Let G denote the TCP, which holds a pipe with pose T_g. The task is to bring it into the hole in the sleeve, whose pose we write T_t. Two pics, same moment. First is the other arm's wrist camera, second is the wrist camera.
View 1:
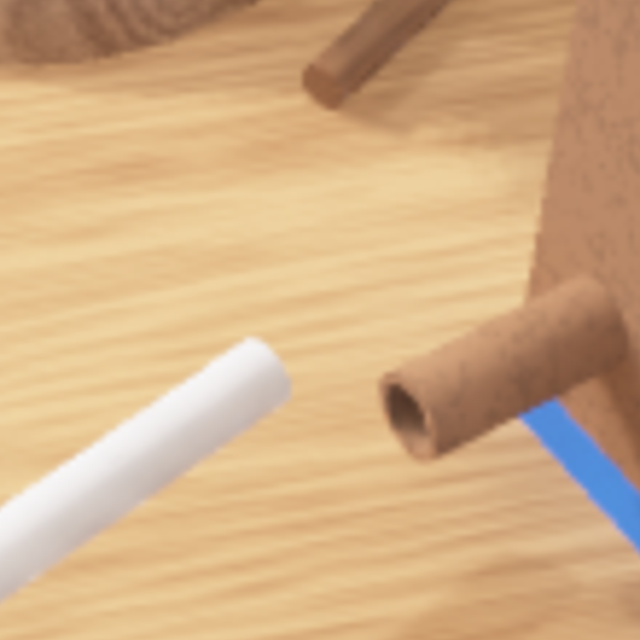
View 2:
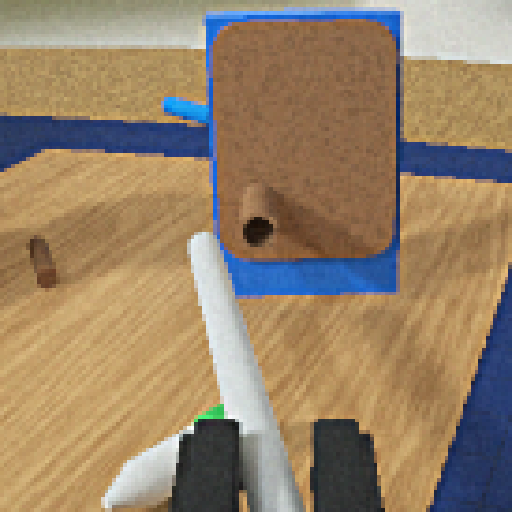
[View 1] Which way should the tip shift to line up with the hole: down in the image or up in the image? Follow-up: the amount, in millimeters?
Down, 12.1 mm
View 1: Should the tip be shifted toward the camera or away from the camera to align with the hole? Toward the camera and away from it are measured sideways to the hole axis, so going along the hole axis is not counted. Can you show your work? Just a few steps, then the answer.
View 1: tip at (266, 371), hole at (407, 418)
View 2: tip at (203, 247), hole at (258, 232)
Let g be the gap along the axis, d the offset away from view 1's camera, and s the offset downward in view 1
s ≈ -12.1 mm
In view 1 it looks 12.3 mm out along the axis: 0.91 g + 0.41 d + 0.01 s = 12.3
In view 2 it looks 4.8 mm out along the axis: 0.34 g + 0.83 d + 0.45 s = 4.8
Solving: g = 9.9 mm, d = 8.3 mm
=> Toward
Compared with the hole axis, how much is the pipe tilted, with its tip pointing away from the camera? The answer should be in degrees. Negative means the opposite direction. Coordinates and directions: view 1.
6
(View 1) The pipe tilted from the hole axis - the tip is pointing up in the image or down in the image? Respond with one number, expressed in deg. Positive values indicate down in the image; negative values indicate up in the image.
-8
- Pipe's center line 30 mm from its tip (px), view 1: (72, 506)
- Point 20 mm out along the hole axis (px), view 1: (264, 491)
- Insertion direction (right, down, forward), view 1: [0.83, -0.46, 0.32]
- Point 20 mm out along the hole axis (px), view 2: (257, 258)
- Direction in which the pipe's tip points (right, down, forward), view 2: [-0.16, -0.38, 0.91]
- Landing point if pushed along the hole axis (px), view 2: (206, 234)
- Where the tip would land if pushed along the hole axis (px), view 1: (336, 337)
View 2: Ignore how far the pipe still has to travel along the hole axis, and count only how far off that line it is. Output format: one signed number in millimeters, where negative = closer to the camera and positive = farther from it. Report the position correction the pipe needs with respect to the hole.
-2.6
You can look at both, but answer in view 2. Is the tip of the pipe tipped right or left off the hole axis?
Left
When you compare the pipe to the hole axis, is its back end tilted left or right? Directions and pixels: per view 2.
Right
